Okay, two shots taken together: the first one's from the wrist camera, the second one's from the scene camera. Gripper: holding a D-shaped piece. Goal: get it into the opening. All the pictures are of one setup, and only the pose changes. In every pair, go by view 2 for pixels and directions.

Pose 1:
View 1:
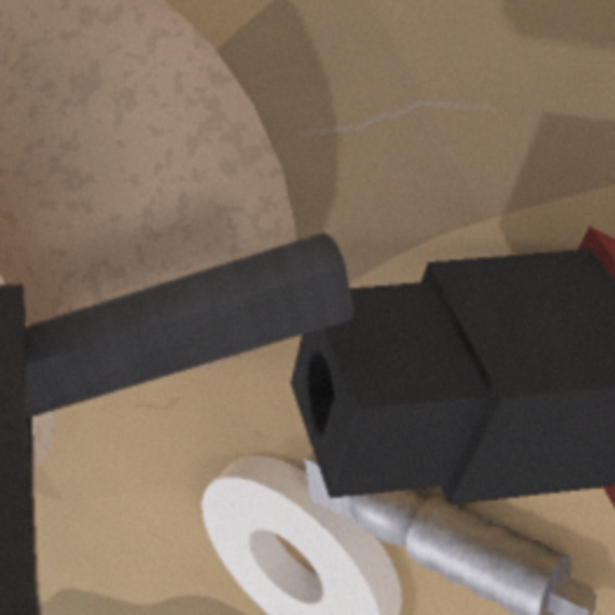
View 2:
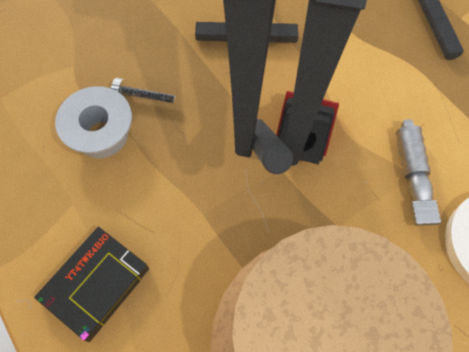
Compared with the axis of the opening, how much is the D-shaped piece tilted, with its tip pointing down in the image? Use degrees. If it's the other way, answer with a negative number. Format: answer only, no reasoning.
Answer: -3
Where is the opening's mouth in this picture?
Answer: (302, 138)
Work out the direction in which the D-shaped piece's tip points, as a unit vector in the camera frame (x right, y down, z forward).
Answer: [-0.17, -0.25, 0.95]

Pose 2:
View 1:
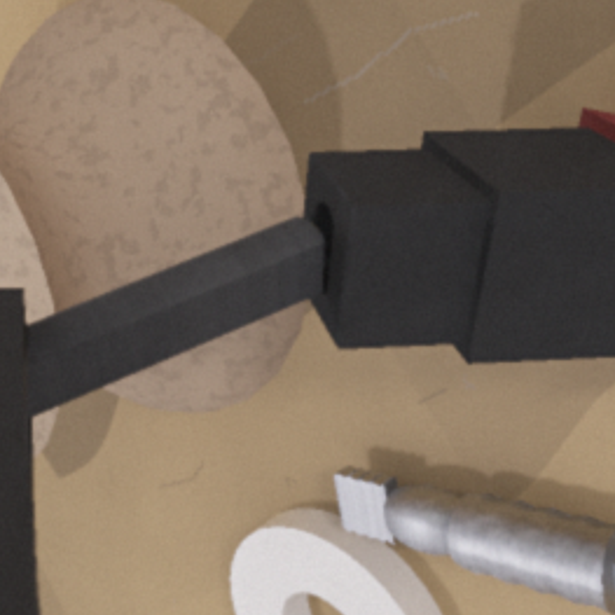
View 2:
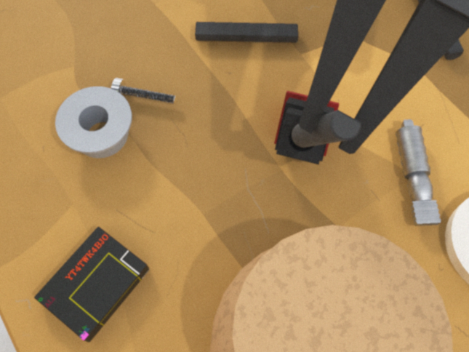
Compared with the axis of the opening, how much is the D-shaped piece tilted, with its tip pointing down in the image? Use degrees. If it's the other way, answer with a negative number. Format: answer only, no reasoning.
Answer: 14
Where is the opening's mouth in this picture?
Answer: (302, 138)
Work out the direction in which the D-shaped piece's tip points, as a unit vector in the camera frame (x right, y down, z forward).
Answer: [-0.15, 0.03, 0.99]

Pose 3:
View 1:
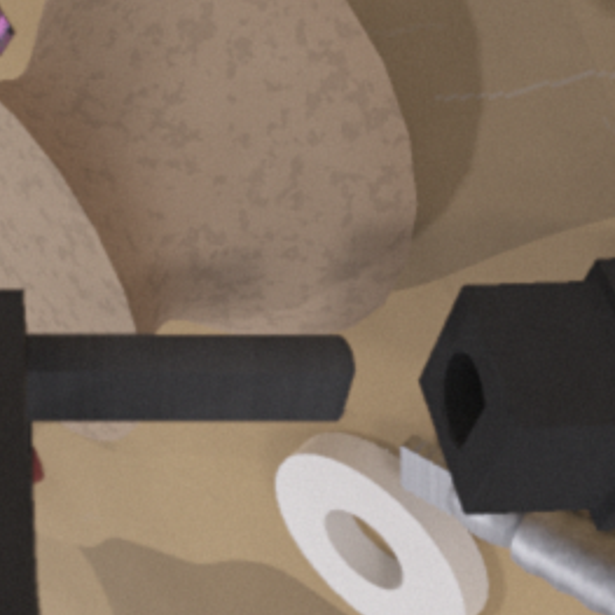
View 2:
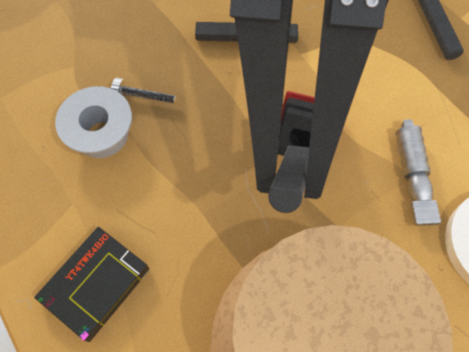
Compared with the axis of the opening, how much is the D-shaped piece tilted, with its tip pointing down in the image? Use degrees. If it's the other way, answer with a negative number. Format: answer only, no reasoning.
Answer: -2
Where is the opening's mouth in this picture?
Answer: (302, 138)
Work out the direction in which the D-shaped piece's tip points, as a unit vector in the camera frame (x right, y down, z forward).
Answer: [0.16, -0.23, 0.96]

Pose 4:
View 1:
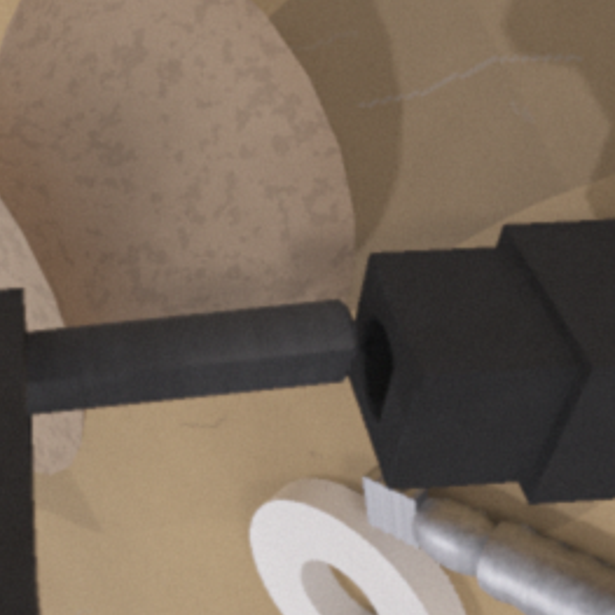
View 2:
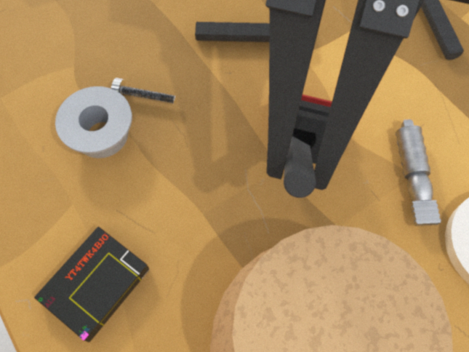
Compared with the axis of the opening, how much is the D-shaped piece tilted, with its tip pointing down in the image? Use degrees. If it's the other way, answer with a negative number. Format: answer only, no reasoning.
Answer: -1
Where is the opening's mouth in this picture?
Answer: (302, 138)
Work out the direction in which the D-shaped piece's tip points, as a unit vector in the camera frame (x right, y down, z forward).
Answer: [0.07, -0.21, 0.97]

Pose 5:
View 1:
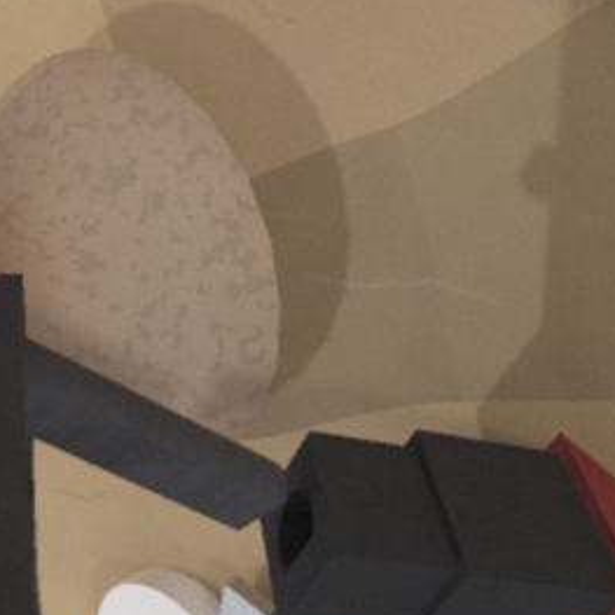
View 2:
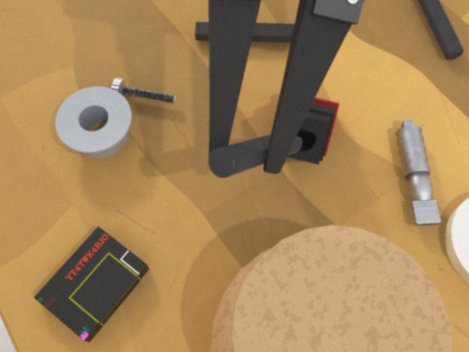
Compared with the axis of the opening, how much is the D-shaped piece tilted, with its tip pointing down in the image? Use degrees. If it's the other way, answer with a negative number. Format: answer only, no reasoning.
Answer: 2
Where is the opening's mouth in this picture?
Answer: (302, 138)
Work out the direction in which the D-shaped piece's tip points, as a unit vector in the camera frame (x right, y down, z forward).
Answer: [0.47, -0.14, 0.87]

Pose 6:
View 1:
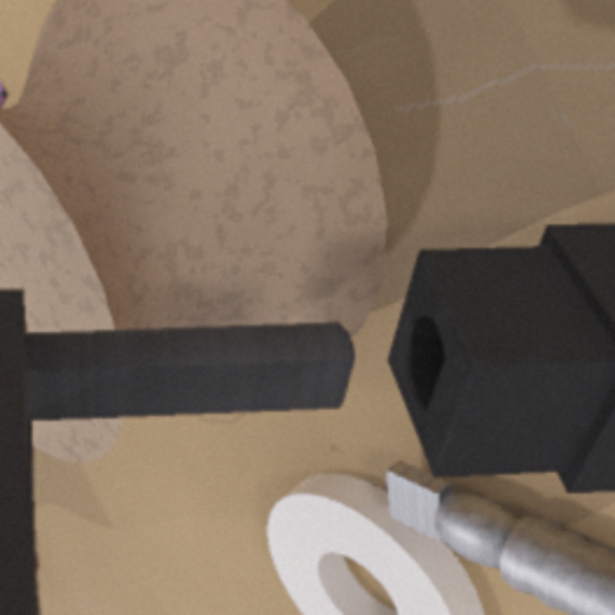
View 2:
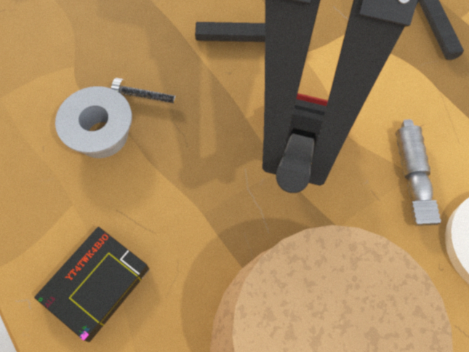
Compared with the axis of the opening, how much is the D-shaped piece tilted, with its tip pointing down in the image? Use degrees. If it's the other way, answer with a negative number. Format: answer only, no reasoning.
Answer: 0
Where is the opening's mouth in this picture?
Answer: (302, 138)
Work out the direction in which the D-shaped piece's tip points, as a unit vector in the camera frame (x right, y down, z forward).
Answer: [0.13, -0.20, 0.97]
